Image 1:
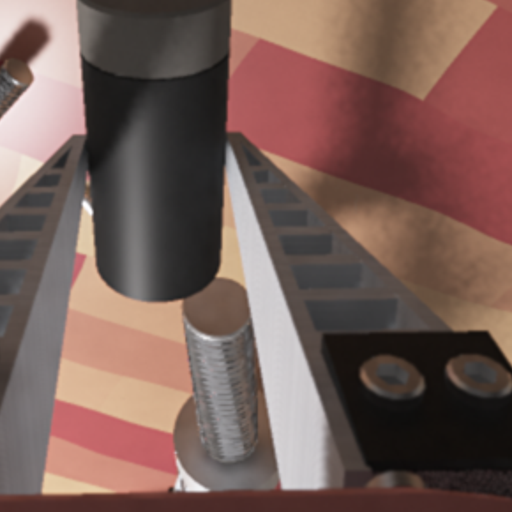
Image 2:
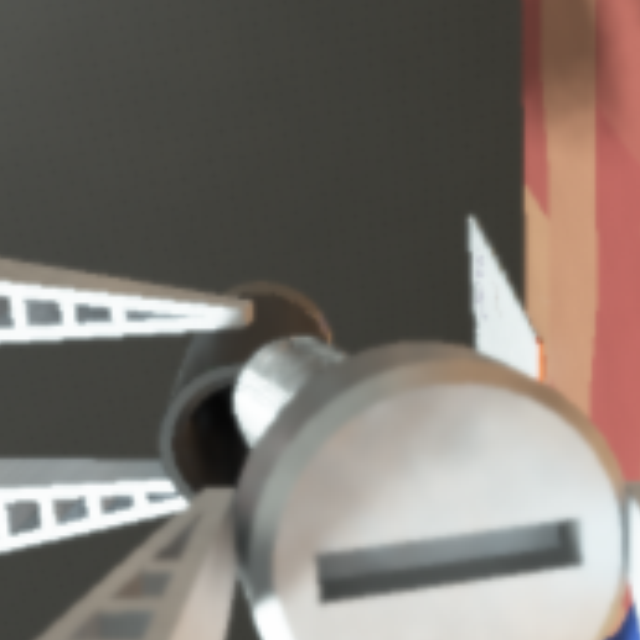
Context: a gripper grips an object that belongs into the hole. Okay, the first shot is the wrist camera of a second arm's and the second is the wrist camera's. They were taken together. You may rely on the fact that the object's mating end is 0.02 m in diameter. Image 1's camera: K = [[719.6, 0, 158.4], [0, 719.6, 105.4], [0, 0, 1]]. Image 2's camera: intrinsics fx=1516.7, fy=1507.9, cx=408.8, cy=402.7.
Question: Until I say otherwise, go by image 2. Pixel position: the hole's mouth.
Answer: (244, 445)

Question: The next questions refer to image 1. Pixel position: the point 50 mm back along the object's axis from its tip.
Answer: (225, 396)

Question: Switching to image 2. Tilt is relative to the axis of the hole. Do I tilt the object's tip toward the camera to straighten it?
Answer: Yes.

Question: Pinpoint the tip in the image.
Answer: (297, 397)

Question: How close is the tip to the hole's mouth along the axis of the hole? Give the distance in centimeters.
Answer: 2.73 cm

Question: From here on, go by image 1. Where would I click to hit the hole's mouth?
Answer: (158, 257)

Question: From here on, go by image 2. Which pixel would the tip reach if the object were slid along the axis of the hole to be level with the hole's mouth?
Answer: (301, 353)

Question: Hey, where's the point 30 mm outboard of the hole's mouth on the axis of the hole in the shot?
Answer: (233, 505)

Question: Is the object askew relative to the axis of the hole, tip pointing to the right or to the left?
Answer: left

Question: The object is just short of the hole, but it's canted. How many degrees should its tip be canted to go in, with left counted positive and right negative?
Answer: -9.5°

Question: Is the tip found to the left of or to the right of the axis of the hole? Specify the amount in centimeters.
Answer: right, 0.74 cm

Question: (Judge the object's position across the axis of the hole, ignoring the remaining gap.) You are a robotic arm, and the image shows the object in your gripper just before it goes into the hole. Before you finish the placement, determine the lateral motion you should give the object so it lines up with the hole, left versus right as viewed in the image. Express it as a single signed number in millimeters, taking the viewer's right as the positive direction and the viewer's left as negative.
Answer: -7.4 mm

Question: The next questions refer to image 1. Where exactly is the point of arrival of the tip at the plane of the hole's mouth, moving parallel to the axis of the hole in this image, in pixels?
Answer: (220, 226)

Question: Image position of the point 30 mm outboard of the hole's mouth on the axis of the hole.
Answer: (159, 346)

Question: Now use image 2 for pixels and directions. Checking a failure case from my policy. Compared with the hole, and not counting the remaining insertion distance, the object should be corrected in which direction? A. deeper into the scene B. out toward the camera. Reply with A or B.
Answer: A

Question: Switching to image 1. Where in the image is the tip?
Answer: (217, 305)
